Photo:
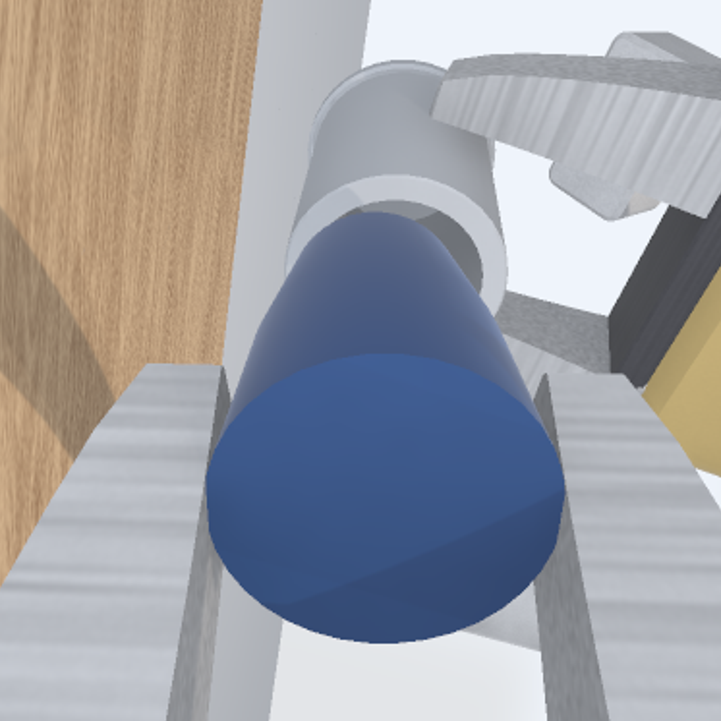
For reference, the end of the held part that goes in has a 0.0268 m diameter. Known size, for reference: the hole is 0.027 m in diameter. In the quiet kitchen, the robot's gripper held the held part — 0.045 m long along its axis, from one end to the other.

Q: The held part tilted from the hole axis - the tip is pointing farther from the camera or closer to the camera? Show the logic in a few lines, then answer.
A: Tip at (373, 292)
30 mm back along its center line: (378, 415)
If it were straight, that would be at (359, 457)
The difference has a component of 39.7 px closer to the camera
At about 7.54 px/mm, that's 39.7 / 7.54 = 5.3 mm
Its rear end leans asin(5.3 / 30) = 10° that way, so its tip points farther from the camera
Answer: Farther
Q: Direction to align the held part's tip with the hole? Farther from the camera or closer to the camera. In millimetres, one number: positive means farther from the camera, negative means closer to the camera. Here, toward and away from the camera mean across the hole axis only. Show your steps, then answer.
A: Tip at (373, 292), hole at (394, 279)
Gap along the axis ≈ 18.4 mm
Pushed straight in, it lands at (379, 225)
Its miss has a component of 53.0 px closer to the camera
Scale that way ≈ 5.76 px/mm
Offset = 53.0 / 5.76 = 9.2 mm
Answer: 9.2
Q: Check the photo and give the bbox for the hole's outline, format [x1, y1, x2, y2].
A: [308, 200, 482, 348]
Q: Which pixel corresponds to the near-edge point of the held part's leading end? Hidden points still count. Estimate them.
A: (377, 211)
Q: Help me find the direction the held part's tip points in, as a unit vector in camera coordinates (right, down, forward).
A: [0.04, -0.44, 0.90]
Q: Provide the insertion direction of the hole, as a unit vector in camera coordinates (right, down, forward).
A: [0.09, -0.59, 0.80]
